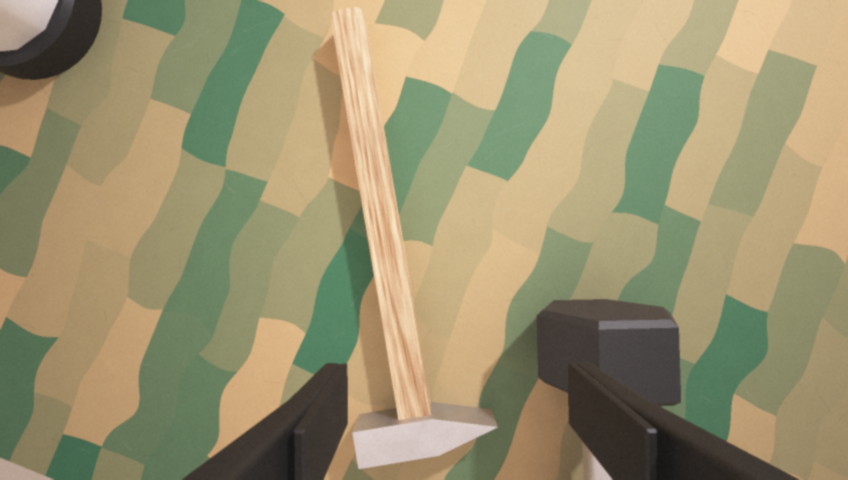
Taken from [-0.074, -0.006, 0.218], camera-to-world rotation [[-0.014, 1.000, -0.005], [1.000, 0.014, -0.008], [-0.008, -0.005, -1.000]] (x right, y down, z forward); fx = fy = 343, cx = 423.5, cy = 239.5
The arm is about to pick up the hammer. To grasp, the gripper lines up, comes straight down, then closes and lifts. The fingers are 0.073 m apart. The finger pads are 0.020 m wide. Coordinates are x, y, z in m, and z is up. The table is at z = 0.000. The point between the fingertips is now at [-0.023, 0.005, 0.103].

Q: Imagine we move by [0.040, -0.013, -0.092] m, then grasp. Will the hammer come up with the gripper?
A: Yes.

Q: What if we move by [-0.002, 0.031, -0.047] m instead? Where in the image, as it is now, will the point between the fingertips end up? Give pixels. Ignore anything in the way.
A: [515, 345]

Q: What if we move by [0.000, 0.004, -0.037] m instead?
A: [459, 356]

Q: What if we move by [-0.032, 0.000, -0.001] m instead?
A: [458, 298]

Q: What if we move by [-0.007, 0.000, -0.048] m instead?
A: [448, 332]
